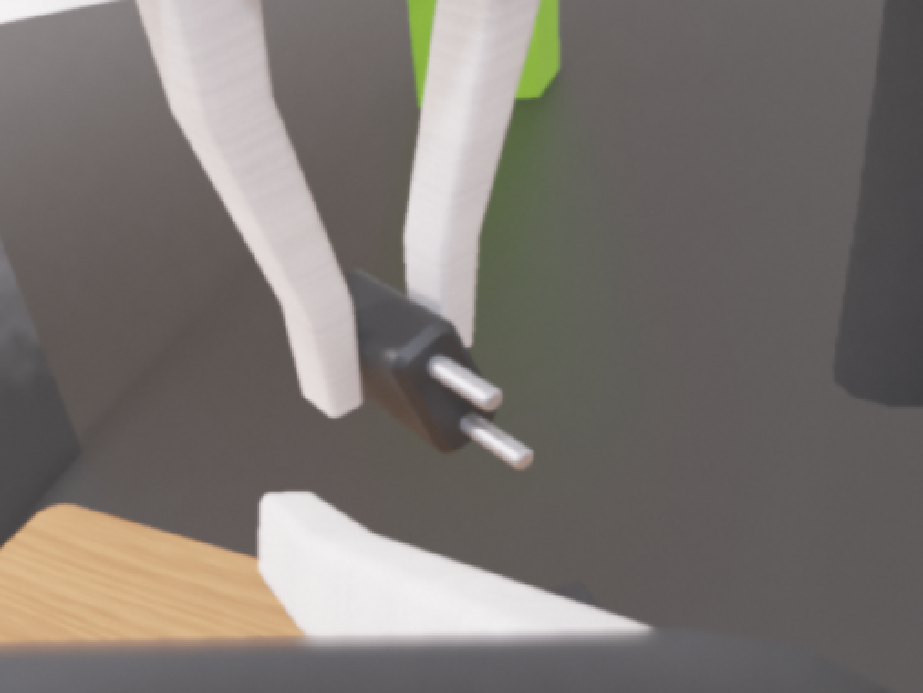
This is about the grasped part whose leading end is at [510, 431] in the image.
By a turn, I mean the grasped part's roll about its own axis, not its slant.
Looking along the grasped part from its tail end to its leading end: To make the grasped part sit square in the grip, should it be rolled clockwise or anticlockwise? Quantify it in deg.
18 degrees anticlockwise
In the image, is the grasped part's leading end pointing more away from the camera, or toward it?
toward
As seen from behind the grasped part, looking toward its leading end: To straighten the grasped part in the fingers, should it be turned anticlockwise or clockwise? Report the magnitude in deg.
18 degrees anticlockwise
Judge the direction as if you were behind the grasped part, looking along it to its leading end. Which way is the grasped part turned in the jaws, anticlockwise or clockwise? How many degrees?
18 degrees clockwise
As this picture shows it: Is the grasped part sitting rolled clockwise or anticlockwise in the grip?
anticlockwise
